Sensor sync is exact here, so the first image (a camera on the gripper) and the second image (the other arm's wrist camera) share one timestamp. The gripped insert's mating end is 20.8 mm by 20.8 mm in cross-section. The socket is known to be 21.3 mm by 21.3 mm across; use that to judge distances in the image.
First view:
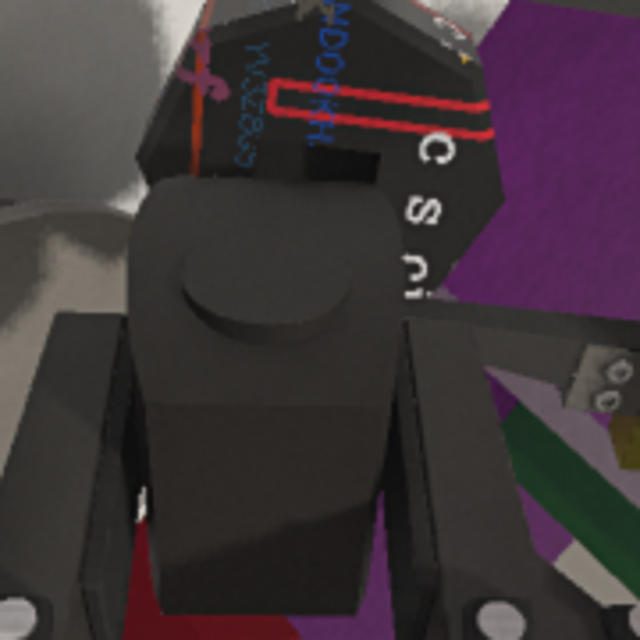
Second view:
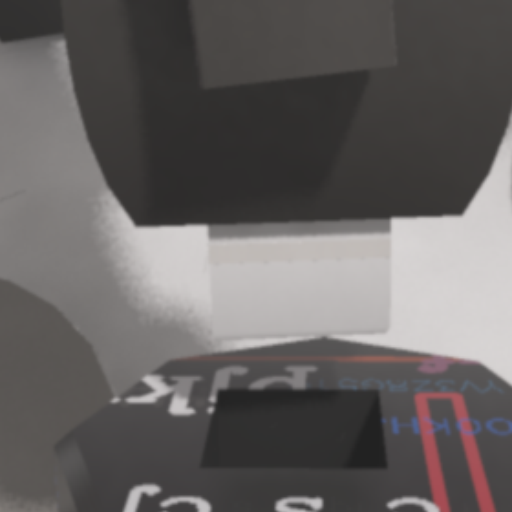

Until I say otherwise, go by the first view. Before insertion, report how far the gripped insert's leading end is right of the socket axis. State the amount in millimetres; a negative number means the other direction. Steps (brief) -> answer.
Tip at (267, 233), socket at (311, 201)
Gap along the axis ≈ 13.0 mm
Pushed straight in, it lands at (271, 196)
Its miss has a component of 40.9 px left
Scale that way ≈ 5.67 px/mm
Offset = 40.9 / 5.67 = 7.2 mm
Answer: -7.2

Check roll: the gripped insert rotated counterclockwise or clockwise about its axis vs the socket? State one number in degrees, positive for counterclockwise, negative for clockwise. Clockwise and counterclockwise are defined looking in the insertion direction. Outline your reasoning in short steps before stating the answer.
Across its tip, its midline runs from (207, 232) to (326, 235)
Matched to the socket, that would run from (207, 228) to (326, 239)
So it's rolled about 4° counterclockwise
Answer: 4

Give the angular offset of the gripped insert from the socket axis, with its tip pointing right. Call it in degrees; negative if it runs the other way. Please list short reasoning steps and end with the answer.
Tip at (267, 233)
50 mm back along its center line: (263, 441)
If it were straight, that would be at (248, 435)
The difference has a component of 15.5 px right
At about 7.92 px/mm, that's 15.5 / 7.92 = 2.0 mm
Its rear end leans asin(2.0 / 50) = 2° that way, so its tip points left
Answer: -2

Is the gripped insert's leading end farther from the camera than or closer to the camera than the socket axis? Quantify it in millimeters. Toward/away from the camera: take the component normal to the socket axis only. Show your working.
The first view: tip at (267, 233), socket at (311, 201)
The second view: tip at (297, 304), socket at (296, 425)
Let g be the gap along the axis, d the offset away from the first view's camera, and s the offset to the right in the first view
s ≈ -7.2 mm
In the first view it looks 5.5 mm out along the axis: 0.47 g + 0.88 d + 0.04 s = 5.5
In the second view it looks 14.9 mm out along the axis: 0.9 g - 0.01 d - 0.44 s = 14.9
Solving: g = 13.0 mm, d = -0.4 mm
Answer: 0.4 mm closer

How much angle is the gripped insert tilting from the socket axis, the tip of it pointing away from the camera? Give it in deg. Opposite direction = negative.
-1

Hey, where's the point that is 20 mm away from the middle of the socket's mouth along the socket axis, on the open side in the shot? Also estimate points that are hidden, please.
(310, 261)

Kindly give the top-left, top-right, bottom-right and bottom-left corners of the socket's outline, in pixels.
(256, 138), (381, 153), (362, 259), (246, 246)

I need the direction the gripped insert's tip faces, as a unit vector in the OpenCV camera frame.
[-0.03, -0.65, 0.76]

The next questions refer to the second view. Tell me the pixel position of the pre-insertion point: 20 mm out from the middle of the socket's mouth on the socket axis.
(295, 270)

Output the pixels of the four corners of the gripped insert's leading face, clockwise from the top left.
(220, 279), (367, 274), (385, 333), (217, 340)

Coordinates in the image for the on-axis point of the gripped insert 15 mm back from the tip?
(295, 190)

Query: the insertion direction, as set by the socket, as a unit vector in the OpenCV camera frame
[0.00, 0.97, 0.26]

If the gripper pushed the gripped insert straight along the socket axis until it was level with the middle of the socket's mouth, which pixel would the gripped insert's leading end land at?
(298, 400)
